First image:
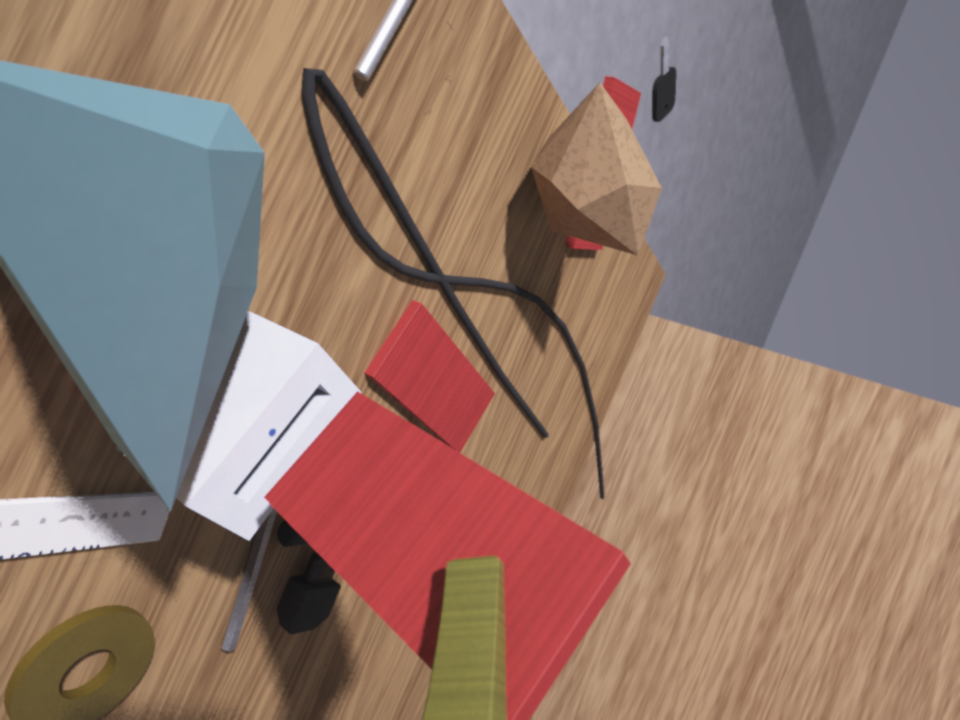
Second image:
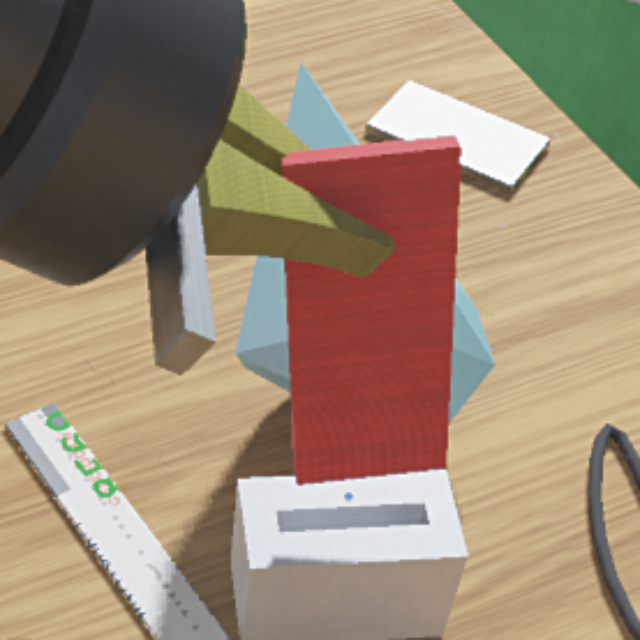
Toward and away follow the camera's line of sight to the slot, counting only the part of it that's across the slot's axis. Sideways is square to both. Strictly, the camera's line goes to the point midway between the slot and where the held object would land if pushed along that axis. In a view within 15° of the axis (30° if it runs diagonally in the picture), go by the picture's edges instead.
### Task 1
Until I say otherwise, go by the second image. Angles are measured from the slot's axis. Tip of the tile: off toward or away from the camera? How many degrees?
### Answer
Toward, 8°
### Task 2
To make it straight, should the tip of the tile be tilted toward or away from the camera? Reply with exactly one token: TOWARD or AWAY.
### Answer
AWAY
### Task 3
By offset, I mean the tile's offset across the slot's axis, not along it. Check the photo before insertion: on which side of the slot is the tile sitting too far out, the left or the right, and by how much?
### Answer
The right, 1.7 mm
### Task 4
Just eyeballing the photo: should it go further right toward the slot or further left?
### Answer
It should go further left.
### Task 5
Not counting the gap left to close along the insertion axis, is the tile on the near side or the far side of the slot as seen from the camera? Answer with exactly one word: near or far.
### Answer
far
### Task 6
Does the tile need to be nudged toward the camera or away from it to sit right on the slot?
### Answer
Toward it
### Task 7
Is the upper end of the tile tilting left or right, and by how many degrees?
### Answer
Left, 8 degrees
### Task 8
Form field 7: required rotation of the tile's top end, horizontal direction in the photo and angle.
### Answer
Right, 8°
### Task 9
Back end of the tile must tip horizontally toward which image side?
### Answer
Right
